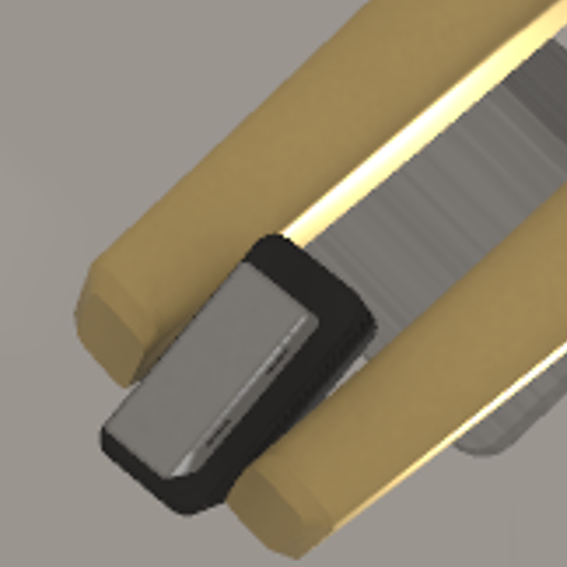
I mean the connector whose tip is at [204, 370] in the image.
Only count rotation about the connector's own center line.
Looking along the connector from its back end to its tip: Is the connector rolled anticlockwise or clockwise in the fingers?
clockwise
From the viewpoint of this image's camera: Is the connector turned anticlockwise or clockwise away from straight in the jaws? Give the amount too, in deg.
anticlockwise, 8°
